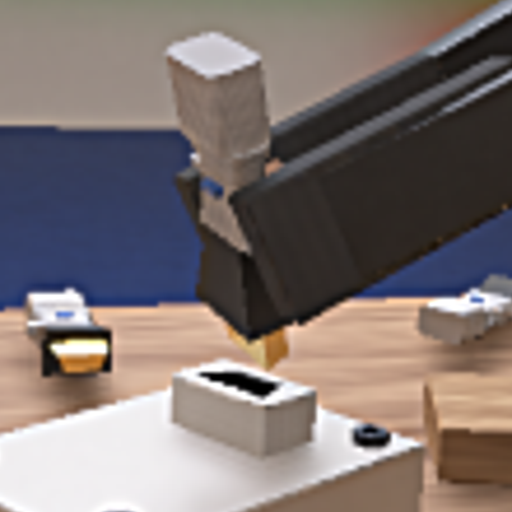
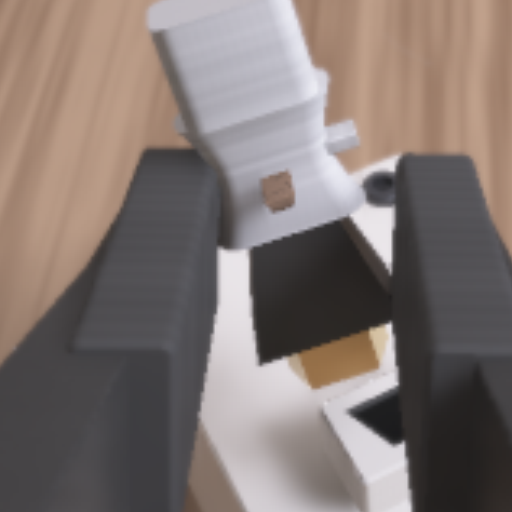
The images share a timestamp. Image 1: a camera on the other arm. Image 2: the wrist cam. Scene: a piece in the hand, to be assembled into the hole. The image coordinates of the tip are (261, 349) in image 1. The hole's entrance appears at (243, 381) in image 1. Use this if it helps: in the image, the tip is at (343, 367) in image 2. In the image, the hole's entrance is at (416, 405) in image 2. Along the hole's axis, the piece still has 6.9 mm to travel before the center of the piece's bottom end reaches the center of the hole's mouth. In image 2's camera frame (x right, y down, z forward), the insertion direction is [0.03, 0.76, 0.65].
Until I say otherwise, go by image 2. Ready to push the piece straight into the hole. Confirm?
No. Swing the piece's upper end 12.5° right and 16.4° towards the camera, pivoting on its tip. Roll it 16.3° counterclockwise, as seen from its upper end. Move the piece 0.74 cm right. Then guide it straight in.
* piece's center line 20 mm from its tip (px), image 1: (240, 220)
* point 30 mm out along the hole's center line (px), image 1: (253, 170)
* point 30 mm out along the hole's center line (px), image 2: (411, 218)
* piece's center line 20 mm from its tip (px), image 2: (288, 209)
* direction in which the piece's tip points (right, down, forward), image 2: [0.25, 0.88, 0.41]
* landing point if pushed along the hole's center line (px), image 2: (346, 406)
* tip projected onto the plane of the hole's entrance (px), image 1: (259, 398)
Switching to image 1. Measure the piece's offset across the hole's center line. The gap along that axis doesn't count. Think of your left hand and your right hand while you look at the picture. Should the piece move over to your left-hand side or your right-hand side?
It should move over to the left-hand side.
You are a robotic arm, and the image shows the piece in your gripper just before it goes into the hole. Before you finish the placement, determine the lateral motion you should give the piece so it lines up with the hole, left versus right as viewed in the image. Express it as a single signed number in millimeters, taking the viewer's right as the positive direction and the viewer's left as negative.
-2.2 mm
